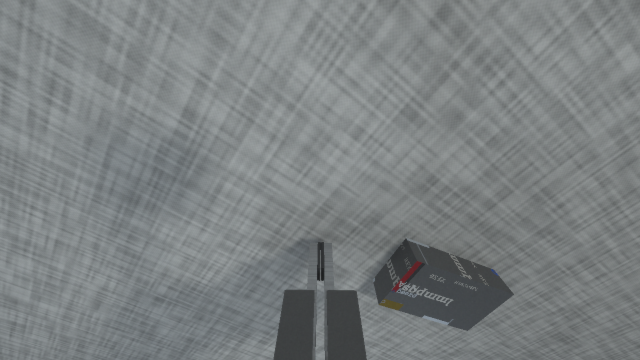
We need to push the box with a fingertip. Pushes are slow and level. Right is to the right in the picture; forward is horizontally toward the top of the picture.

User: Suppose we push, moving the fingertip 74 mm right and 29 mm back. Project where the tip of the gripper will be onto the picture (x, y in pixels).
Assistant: (424, 279)

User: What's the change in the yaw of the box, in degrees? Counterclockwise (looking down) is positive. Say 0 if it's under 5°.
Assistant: 0
